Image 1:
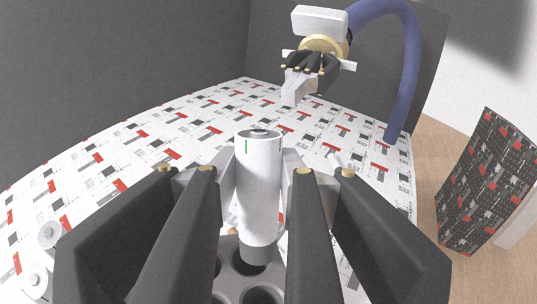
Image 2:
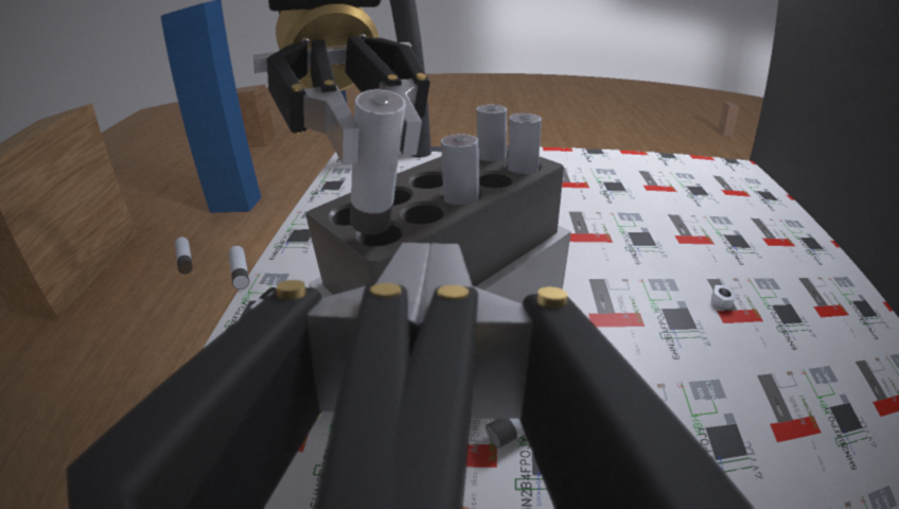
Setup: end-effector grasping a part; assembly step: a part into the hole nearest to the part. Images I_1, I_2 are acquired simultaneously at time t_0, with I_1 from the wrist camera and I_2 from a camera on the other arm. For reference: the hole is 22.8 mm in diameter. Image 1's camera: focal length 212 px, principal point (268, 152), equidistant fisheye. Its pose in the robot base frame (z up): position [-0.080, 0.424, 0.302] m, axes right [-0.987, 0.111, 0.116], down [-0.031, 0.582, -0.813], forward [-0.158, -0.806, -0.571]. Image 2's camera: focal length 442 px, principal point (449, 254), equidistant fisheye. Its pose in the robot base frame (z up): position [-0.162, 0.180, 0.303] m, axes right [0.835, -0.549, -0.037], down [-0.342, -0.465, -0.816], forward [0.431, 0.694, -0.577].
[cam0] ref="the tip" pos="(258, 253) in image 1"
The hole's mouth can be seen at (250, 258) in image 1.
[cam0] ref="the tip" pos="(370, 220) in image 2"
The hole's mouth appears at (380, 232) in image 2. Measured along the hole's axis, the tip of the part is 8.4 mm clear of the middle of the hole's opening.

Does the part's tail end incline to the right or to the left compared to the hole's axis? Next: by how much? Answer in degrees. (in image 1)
6.4 degrees left
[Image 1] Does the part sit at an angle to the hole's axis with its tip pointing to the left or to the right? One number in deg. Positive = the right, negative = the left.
6.4
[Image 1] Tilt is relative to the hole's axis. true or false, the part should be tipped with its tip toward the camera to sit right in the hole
false
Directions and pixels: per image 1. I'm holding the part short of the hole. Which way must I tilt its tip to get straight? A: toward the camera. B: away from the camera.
B
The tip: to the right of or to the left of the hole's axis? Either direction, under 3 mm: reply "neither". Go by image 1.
Right
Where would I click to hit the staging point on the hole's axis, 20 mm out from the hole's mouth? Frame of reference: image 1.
(252, 242)
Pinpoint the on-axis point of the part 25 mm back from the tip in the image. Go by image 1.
(258, 219)
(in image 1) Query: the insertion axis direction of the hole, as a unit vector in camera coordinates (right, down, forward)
[-0.12, 0.81, 0.57]
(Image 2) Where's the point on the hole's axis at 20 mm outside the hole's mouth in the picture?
(375, 199)
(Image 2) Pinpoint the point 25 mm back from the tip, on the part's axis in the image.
(373, 183)
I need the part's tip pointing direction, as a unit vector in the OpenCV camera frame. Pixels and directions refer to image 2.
[-0.18, 0.65, 0.74]
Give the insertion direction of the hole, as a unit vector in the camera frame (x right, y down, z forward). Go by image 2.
[0.04, 0.82, 0.58]
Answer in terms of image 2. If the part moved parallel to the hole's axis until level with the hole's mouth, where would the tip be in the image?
(372, 234)
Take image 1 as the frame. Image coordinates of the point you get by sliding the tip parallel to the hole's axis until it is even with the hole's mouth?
(257, 259)
